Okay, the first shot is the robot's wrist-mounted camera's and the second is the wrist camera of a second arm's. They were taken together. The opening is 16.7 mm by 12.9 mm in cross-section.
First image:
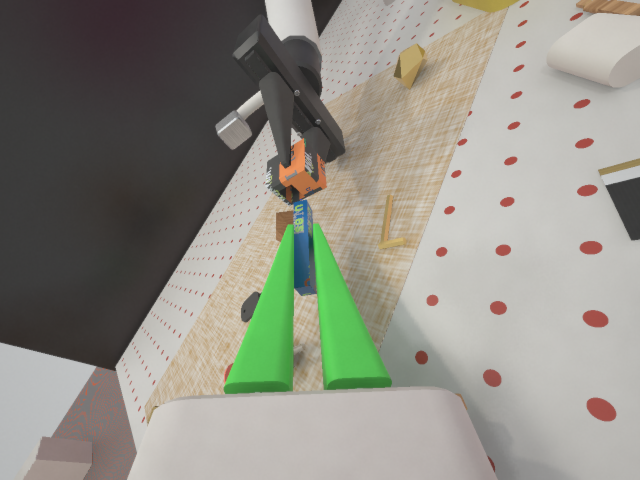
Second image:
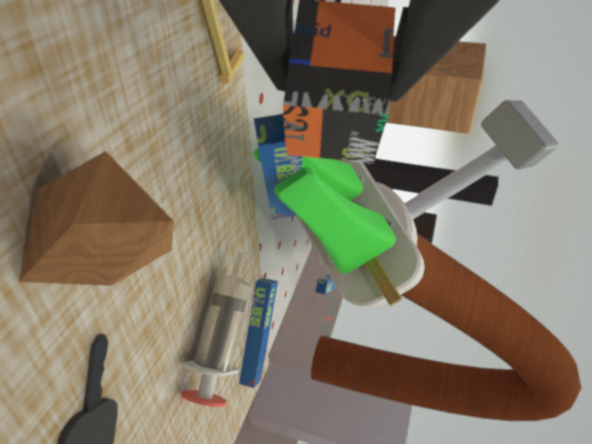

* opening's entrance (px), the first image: [291, 194]
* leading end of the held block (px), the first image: [303, 206]
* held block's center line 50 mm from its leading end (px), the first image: [304, 261]
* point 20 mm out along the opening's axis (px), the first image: [291, 215]
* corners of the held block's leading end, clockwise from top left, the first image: [293, 202], [306, 199], [312, 210], [299, 213]
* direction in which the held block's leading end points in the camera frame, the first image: [-0.03, -0.82, 0.57]
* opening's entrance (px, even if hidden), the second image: [327, 129]
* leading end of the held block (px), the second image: [277, 128]
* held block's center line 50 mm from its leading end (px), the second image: [283, 188]
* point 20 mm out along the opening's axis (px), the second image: [324, 157]
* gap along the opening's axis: 0 mm
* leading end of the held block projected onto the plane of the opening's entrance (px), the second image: [277, 128]
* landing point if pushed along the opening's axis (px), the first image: [303, 206]
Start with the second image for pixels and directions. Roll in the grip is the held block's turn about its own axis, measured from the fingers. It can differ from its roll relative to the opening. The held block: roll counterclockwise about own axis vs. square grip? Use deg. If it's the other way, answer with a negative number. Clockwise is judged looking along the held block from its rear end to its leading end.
18
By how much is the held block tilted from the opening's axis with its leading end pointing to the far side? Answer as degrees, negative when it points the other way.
0
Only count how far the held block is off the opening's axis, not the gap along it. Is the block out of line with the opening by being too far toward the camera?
No
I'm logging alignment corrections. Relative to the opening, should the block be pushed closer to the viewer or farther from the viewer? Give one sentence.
It should be pushed closer to the viewer.
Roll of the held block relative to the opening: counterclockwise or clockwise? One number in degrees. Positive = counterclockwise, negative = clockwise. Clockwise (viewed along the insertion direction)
-17
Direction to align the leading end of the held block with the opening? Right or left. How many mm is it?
right, 17 mm
